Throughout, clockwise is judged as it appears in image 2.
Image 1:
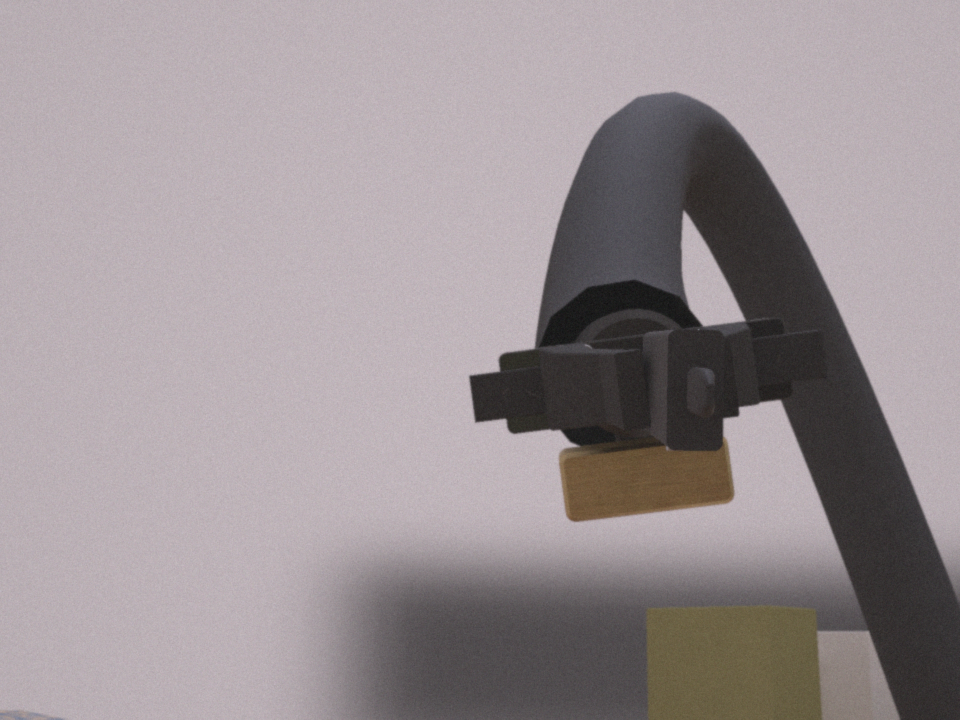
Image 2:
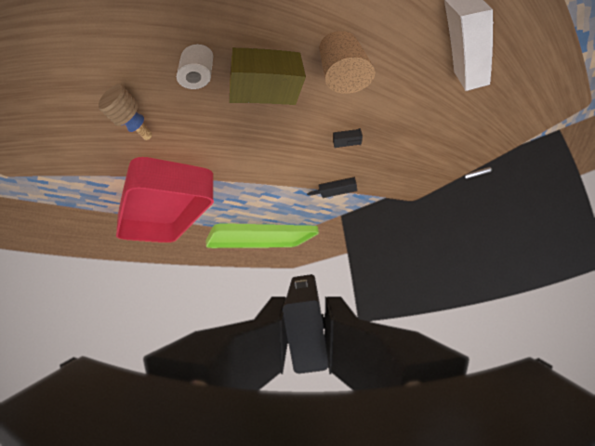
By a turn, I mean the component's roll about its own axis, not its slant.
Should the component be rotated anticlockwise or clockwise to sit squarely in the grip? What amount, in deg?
8° clockwise
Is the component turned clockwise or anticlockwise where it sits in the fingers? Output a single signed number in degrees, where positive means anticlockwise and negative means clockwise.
8
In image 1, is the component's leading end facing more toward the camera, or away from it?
Toward
